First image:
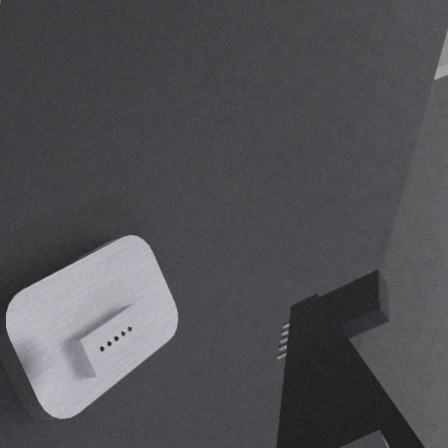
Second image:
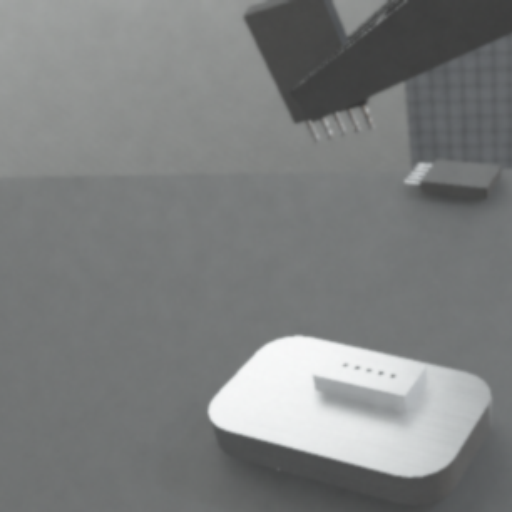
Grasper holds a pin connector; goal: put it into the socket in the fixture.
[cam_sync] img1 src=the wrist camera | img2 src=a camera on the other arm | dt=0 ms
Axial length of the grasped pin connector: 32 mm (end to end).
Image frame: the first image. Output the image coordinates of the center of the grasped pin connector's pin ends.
[280, 340]

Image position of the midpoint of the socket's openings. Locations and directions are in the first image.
[116, 338]

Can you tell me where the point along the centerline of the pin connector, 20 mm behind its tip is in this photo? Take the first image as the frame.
[342, 312]

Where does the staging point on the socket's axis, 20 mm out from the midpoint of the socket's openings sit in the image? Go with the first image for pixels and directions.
[158, 330]

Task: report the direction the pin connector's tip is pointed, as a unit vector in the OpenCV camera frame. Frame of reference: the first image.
[-0.77, 0.47, 0.43]

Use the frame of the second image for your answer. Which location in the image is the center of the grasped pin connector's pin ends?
[344, 134]

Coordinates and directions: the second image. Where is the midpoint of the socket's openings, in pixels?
[368, 370]

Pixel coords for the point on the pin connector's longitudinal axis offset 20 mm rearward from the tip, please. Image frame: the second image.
[308, 54]

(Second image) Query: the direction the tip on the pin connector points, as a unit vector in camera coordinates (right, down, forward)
[0.34, 0.67, 0.66]

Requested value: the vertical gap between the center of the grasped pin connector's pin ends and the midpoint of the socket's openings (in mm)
59

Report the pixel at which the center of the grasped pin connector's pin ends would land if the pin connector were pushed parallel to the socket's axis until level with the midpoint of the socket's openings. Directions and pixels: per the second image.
[369, 342]

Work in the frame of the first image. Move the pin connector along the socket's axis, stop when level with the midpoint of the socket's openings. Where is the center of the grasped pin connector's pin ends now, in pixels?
[140, 360]

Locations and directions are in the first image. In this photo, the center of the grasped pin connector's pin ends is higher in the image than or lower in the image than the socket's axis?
lower

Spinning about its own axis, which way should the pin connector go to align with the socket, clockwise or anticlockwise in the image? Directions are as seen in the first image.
It should go clockwise.

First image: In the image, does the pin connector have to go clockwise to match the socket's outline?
Yes.

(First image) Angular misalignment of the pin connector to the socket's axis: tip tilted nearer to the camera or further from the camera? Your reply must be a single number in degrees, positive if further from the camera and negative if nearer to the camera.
-9

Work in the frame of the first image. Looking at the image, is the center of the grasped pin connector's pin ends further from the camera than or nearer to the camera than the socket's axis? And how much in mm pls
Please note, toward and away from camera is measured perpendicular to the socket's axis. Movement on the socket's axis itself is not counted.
9 mm further

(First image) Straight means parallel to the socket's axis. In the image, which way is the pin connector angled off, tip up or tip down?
Tip down

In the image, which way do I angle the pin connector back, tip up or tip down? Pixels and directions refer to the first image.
Tip up
